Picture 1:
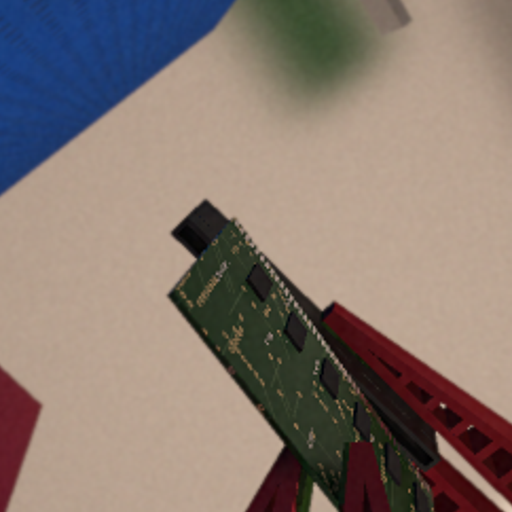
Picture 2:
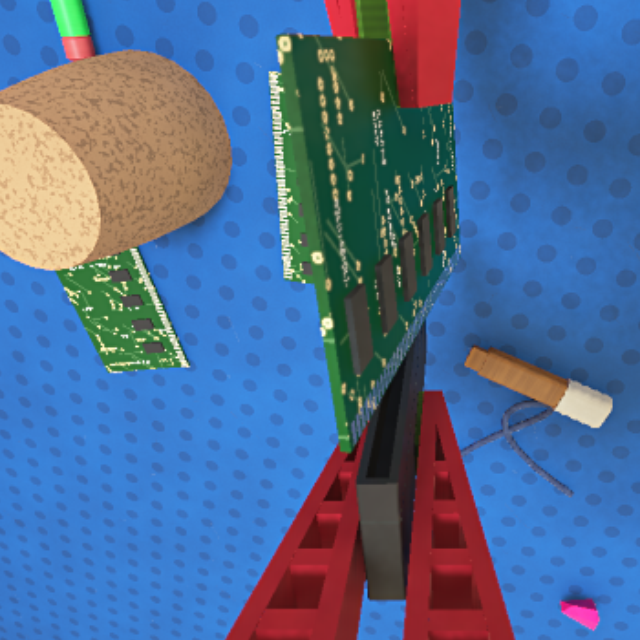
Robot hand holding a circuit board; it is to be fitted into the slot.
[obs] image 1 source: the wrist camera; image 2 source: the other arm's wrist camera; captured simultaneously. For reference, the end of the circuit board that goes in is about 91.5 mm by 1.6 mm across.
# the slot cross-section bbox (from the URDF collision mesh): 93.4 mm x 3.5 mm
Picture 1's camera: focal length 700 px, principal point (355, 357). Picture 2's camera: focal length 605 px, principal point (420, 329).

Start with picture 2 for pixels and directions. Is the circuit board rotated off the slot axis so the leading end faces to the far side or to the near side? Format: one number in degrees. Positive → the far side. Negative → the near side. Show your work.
If it were straight, the circuit board would be seen about 67° from end-on
It's seen about 67° from end-on
Its back end leans 67 - 67 = 0°
So: 0

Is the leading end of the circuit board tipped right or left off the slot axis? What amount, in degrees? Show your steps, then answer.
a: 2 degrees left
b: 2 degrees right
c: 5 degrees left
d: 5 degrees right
Leading end at (420, 323)
30 mm back along its center line: (407, 177)
If it were straight, that would be at (412, 177)
The difference has a component of 5.3 px left
At about 5.32 px/mm, that's 5.3 / 5.32 = 1.0 mm
Its back end leans asin(1.0 / 30) = 2° that way, so its leading end points right
So: b

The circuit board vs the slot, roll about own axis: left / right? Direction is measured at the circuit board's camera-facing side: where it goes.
Left

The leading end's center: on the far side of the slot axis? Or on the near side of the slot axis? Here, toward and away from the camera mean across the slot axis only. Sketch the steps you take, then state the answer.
Picture 2: leading end at (420, 323), slot at (400, 344)
Picture 1: leading end at (339, 365), slot at (314, 354)
Let g be the gap along the axis, d the offset away from picture 2's camera, and s the offset to the right in picture 2
s ≈ 4.4 mm
In picture 2 it looks 4.0 mm out along the axis: 0.9 g + 0.43 d - 0.01 s = 4.0
In picture 1 it looks 6.7 mm across the axis (right is positive): -0.85 d + 0.53 s = 6.7
Solving: g = 6.9 mm, d = -5.1 mm
So: Near side

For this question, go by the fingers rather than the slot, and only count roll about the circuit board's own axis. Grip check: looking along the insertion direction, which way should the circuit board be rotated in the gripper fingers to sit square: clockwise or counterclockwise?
Clockwise

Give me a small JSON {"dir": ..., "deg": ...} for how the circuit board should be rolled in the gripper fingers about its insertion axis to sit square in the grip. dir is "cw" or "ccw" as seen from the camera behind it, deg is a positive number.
{"dir": "cw", "deg": 31}

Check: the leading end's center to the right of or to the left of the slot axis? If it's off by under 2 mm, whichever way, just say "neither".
Right
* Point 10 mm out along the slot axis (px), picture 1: (312, 370)
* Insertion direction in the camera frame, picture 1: [0.01, -0.40, 0.92]
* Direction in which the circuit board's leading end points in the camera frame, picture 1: [0.04, -0.42, 0.91]
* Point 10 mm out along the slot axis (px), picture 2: (398, 301)
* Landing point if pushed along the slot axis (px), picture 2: (421, 353)
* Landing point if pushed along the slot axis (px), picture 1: (340, 355)

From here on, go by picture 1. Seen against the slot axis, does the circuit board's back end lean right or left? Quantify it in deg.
Left, 1 degree

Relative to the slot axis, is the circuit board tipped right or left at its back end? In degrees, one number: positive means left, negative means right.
1
